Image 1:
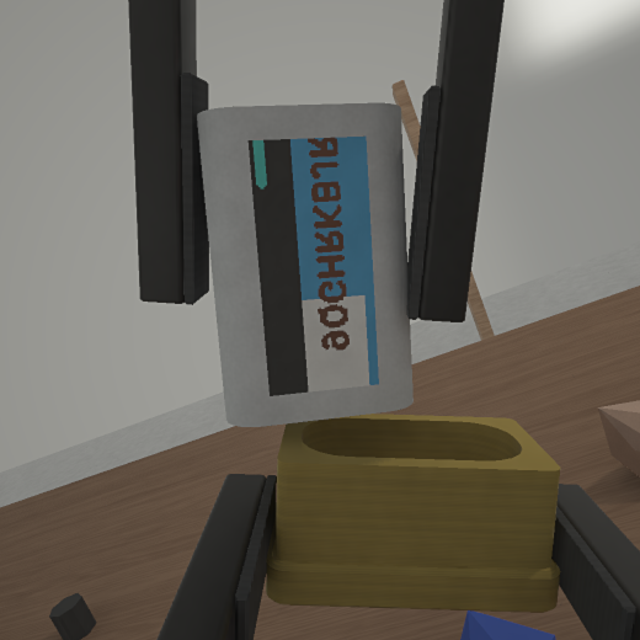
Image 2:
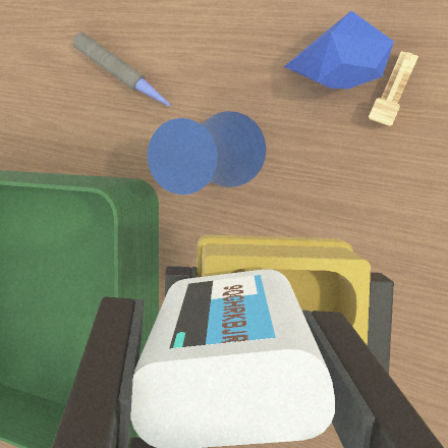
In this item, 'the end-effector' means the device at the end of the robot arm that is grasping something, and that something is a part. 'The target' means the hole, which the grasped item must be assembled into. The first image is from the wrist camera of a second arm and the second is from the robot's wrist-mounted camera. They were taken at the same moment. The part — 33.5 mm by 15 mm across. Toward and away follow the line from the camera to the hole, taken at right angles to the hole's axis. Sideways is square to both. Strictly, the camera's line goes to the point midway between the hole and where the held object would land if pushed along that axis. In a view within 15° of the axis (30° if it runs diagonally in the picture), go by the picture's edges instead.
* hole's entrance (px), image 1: (409, 437)
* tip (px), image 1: (320, 406)
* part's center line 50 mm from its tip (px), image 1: (300, 117)
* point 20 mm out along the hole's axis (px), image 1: (415, 327)
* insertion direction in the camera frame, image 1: [-0.03, 0.99, 0.16]
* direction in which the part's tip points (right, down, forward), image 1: [0.06, 0.98, 0.16]
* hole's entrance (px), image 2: (285, 305)
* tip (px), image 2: (228, 301)
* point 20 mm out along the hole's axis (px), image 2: (303, 333)
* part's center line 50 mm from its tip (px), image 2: (228, 399)
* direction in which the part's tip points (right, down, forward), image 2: [0.14, -0.05, 0.99]
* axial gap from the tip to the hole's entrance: 4.6 mm
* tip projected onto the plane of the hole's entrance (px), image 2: (227, 296)
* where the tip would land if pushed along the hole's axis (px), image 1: (319, 430)
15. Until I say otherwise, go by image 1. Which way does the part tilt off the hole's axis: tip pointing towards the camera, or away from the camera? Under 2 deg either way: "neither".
neither
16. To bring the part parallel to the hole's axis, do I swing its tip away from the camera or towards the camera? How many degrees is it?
towards, 1 deg
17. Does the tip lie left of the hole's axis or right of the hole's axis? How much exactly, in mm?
left, 16.3 mm
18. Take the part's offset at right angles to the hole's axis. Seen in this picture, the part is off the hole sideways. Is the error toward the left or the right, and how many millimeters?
Toward the left, 16.3 mm
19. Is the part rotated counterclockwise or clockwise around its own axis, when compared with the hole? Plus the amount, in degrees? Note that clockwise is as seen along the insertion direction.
counterclockwise, 10 deg
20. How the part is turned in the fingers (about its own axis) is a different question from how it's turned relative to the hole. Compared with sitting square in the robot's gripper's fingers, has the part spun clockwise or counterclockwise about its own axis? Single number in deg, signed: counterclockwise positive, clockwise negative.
13
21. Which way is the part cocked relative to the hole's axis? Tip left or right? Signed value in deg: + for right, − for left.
5
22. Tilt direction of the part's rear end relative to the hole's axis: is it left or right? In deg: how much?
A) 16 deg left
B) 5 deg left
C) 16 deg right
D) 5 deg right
B
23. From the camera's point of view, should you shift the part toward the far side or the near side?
The near side
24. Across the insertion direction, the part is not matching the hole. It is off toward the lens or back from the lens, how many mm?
Back from the lens, 0.9 mm.
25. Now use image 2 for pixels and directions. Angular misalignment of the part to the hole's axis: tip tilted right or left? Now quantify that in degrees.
right, 5 deg
